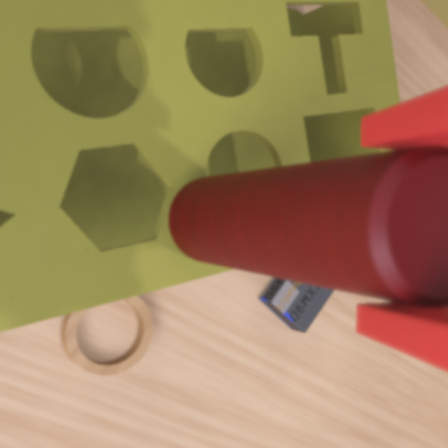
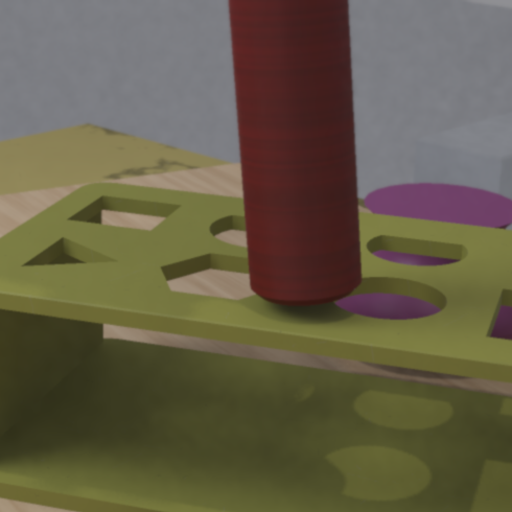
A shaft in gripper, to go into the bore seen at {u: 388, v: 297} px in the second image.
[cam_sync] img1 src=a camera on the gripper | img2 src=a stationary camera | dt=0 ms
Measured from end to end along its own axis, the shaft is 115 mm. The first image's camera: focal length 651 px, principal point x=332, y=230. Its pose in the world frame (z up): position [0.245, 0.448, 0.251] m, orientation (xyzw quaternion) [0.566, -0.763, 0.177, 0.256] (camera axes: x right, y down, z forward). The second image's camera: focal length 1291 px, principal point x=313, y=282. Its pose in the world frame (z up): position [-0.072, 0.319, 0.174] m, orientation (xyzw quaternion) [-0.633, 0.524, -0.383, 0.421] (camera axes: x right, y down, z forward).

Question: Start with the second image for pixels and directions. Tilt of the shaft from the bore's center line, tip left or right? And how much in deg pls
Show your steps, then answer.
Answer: Tip at x=306, y=289
50 mm back along its center line: x=293, y=84
If it were straight, that would be at x=315, y=86
The difference has a component of 22.3 px left
At about 4.35 px/mm, that's 22.3 / 4.35 = 5.1 mm
Its tail end leans asin(5.1 / 50) = 6° that way, so its tip points right
Final answer: 6° right
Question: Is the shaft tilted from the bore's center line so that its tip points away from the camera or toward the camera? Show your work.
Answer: If it were straight, the shaft would be seen about 69° from end-on
It's seen about 72° from end-on
Its tail end leans 72 - 69 = 3° away from the camera, so its tip points toward the camera
Final answer: toward
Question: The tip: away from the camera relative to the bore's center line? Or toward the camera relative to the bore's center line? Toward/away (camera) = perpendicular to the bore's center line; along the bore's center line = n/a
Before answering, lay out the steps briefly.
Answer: The second image: tip at x=306, y=289, bore at x=388, y=297
The first image: tip at x=208, y=219, bore at x=246, y=174
Let g be the gap along the axis, d the offset away from the second image's camera, and s the offset to the right in the second image
s ≈ -20.2 mm
In the second image it looks 0.4 mm out along the axis: 0.93 g + 0.36 d + 0.01 s = 0.4
In the first image it looks 13.2 mm across the axis (down is positive): -0.96 d - 0.27 s = 13.2
Solving: g = 3.8 mm, d = -8.1 mm
Final answer: toward
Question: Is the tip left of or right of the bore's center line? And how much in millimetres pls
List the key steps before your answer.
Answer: Tip at x=306, y=289, bore at x=388, y=297
Gap along the axis ≈ 3.8 mm
Pushed straight in, it lands at x=305, y=304
Its miss has a component of 82.0 px left
Scale that way ≈ 4.06 px/mm
Offset = 82.0 / 4.06 = 20.2 mm
Final answer: 20.2 mm left
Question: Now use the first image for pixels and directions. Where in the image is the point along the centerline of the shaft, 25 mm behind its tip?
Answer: x=238, y=220
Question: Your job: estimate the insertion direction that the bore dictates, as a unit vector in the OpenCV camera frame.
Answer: [-0.59, -0.02, 0.81]
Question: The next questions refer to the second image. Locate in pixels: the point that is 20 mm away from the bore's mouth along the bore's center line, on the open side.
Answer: x=393, y=220
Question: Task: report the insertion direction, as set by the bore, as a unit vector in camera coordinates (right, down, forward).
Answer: [-0.04, 0.94, 0.35]
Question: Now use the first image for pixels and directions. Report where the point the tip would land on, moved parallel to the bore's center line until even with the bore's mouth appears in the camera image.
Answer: x=203, y=219
